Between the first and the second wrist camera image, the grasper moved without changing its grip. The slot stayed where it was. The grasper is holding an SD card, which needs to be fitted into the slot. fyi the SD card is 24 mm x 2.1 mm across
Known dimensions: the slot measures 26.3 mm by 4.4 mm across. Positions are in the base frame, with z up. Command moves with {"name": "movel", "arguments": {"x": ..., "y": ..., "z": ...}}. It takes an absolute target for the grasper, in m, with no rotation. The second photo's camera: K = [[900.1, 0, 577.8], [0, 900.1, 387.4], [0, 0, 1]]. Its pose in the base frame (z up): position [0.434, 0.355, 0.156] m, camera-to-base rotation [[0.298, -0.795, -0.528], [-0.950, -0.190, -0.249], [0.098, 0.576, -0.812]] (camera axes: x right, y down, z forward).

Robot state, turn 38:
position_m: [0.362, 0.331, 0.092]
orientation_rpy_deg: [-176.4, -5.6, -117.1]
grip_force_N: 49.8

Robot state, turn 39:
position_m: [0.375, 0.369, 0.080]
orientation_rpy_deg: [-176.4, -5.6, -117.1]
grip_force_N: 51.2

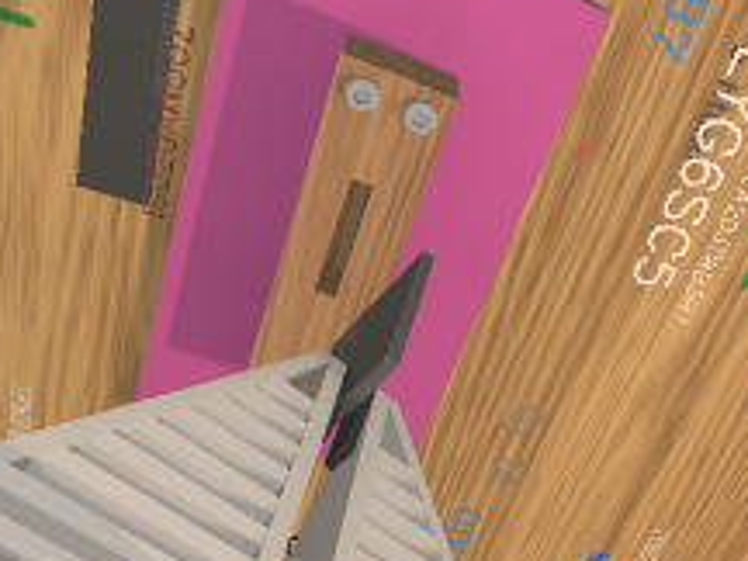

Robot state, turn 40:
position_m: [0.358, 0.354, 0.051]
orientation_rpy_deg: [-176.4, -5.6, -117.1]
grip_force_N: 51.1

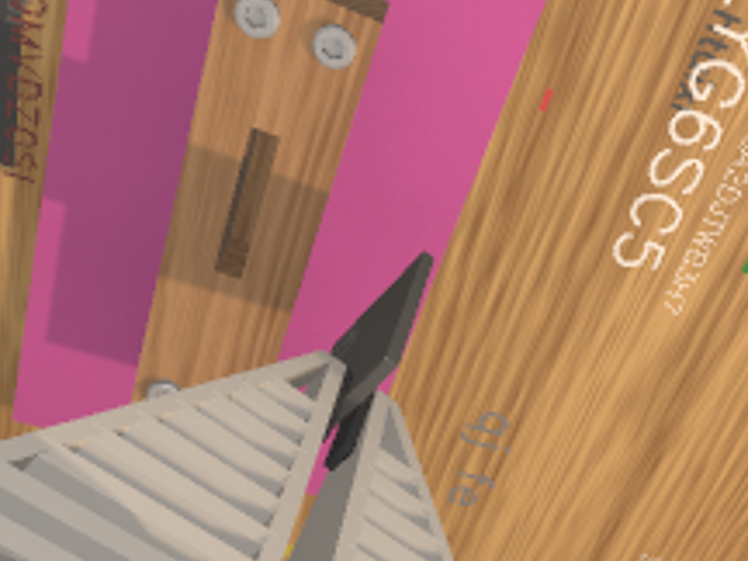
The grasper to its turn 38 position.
{"name": "movel", "arguments": {"x": 0.362, "y": 0.331, "z": 0.092}}
